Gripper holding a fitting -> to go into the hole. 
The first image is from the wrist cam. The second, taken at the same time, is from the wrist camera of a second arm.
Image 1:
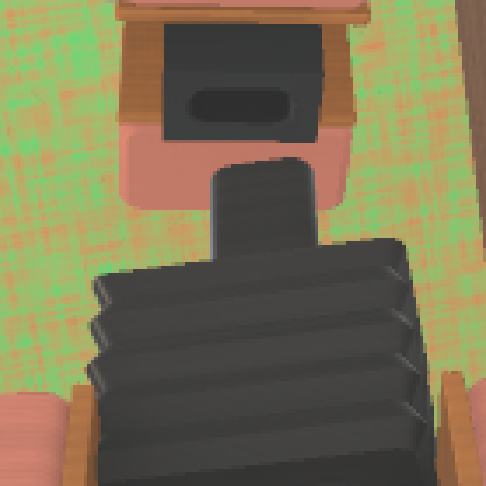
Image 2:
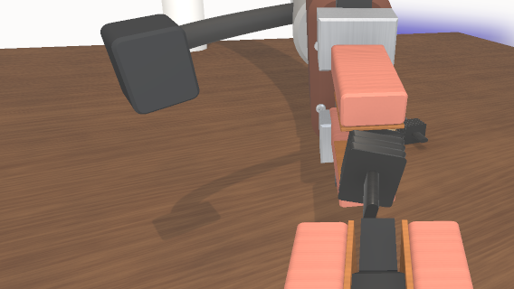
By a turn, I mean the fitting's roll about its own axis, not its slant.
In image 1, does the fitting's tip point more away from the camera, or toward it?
away
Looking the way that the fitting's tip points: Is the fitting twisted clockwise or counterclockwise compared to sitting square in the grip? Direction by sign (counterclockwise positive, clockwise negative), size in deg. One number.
9.0
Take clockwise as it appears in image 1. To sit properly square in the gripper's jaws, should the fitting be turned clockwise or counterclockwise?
clockwise
